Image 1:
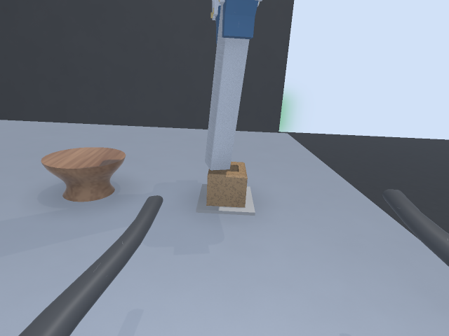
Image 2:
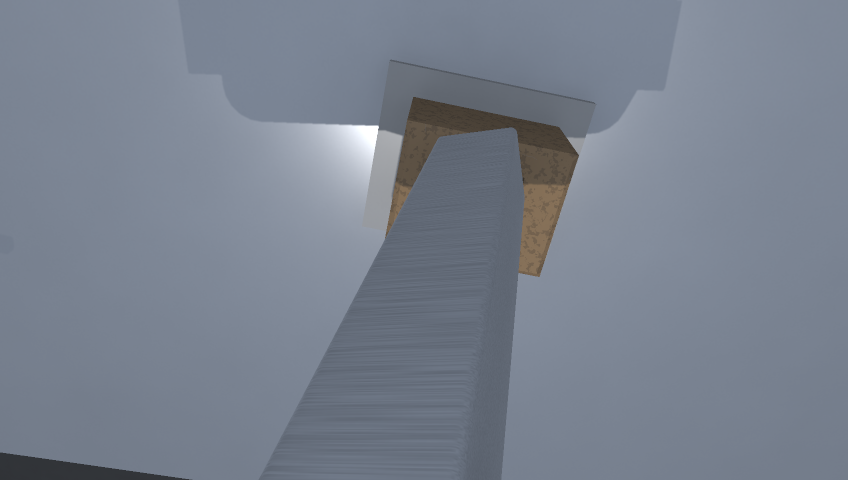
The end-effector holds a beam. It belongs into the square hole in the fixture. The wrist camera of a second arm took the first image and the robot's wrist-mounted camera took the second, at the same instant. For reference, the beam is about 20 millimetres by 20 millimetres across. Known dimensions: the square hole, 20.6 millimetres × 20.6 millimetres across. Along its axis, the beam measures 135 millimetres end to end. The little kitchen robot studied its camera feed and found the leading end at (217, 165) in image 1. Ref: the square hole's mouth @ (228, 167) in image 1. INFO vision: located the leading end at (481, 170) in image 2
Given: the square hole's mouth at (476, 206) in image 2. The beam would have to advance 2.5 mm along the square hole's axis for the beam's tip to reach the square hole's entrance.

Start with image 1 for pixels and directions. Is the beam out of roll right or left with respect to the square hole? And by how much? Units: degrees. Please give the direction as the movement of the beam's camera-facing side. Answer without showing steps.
22° right
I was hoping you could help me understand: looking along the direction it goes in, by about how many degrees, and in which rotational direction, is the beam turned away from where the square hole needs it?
22° counterclockwise
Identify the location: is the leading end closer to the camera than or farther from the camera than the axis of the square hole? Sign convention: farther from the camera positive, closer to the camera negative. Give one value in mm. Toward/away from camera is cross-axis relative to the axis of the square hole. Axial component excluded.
-1
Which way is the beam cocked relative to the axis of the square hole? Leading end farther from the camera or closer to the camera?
Farther
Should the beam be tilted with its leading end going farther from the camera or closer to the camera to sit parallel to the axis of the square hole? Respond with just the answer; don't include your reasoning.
Closer
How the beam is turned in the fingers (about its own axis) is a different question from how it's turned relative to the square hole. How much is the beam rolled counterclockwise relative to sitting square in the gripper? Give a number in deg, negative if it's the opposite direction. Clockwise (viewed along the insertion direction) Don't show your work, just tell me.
+12
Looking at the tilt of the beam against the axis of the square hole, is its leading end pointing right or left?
Left
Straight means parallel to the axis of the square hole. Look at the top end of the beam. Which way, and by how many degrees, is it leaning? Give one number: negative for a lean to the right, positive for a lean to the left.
-4°
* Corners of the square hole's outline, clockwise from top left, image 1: (217, 163), (238, 165), (239, 171), (217, 170)
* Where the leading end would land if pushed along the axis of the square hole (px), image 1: (217, 167)
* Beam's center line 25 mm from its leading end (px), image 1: (220, 141)
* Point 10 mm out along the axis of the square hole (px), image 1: (228, 157)
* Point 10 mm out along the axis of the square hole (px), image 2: (478, 221)
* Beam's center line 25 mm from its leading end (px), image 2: (470, 210)
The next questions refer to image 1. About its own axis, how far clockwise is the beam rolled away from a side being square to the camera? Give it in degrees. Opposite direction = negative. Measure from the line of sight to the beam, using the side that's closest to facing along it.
-22
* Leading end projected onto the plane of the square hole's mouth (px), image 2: (480, 167)
